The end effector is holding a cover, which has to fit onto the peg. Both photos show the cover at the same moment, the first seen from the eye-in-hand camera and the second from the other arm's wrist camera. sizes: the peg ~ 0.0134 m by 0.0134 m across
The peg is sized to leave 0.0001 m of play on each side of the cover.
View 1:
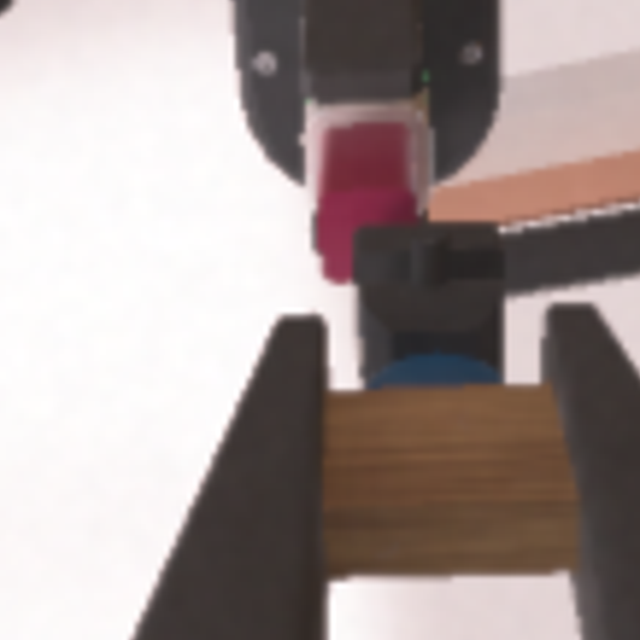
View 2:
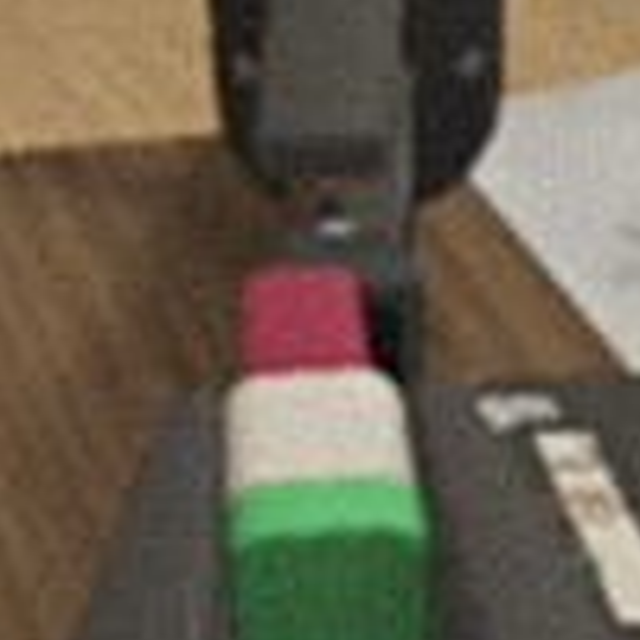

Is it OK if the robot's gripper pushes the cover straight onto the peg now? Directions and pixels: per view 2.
No. Shift the cover 5.5 mm left and 7.8 mm toward the camera. Then guide it straight on.
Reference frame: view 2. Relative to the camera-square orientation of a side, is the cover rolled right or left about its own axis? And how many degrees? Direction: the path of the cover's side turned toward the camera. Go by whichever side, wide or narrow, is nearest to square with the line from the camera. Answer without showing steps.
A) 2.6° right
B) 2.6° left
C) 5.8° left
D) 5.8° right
D
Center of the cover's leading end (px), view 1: (427, 286)
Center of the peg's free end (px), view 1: (368, 236)
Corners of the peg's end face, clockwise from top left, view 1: (314, 192), (418, 187), (421, 280), (320, 284)
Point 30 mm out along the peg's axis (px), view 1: (369, 342)
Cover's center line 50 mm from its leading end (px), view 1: (446, 499)
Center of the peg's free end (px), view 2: (299, 319)
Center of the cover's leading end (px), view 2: (349, 353)
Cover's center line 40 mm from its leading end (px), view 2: (327, 208)
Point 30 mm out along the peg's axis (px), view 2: (287, 206)
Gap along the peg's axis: 3.2 mm
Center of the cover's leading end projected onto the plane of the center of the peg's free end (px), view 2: (351, 367)
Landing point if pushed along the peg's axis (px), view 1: (426, 276)
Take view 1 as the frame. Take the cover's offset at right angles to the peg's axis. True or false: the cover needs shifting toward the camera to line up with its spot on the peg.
True
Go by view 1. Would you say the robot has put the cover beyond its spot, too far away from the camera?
Yes
